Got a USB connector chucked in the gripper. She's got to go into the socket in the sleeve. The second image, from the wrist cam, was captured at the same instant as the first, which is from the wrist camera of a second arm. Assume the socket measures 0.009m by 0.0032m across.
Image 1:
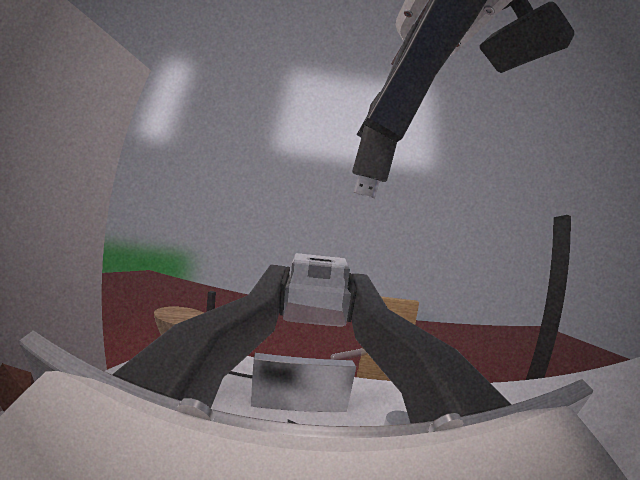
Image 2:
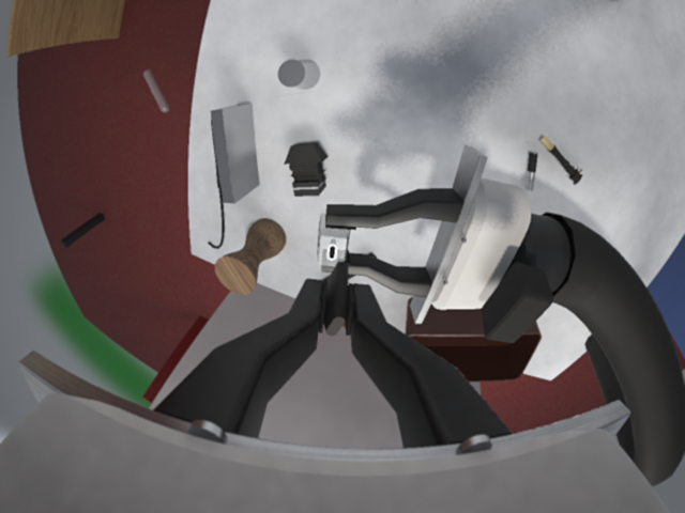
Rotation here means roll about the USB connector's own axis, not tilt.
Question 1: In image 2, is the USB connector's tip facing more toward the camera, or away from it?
away
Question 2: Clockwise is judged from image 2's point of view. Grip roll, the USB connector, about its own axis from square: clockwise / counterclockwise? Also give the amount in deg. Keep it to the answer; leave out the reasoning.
20.5 degrees clockwise
